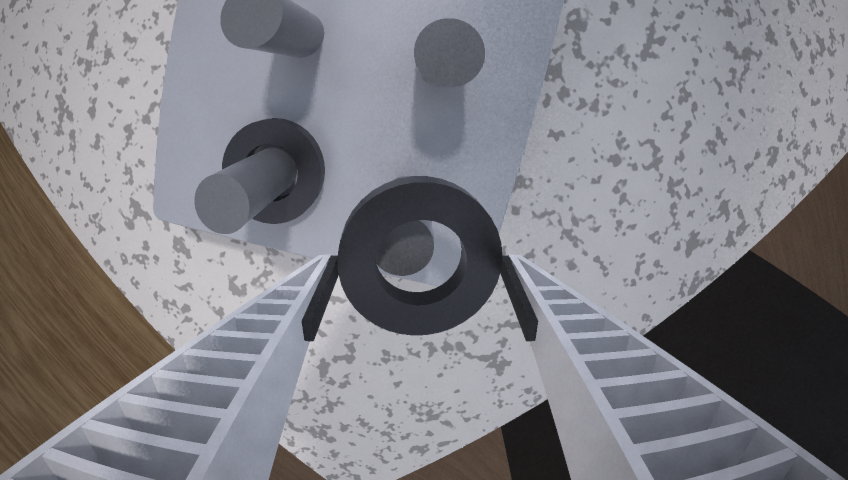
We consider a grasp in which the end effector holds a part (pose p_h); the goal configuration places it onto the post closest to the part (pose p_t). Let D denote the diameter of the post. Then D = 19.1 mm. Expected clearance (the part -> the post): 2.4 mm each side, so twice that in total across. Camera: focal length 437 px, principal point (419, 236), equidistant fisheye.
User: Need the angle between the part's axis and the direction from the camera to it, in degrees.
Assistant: 22
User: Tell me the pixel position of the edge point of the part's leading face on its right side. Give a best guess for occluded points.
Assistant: (494, 254)
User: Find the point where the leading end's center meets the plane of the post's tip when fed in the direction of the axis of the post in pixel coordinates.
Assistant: (418, 242)
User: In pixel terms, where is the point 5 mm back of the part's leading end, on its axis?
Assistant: (420, 259)
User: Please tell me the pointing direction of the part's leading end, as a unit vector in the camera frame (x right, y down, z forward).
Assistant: [-0.09, -0.33, 0.94]
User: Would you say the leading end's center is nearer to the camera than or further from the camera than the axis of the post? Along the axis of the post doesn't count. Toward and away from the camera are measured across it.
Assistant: Nearer
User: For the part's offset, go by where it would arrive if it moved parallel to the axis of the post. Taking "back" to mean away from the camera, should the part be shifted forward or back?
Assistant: back
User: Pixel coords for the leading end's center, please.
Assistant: (418, 253)
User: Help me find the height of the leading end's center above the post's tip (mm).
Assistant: 8.0
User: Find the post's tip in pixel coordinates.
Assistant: (401, 246)
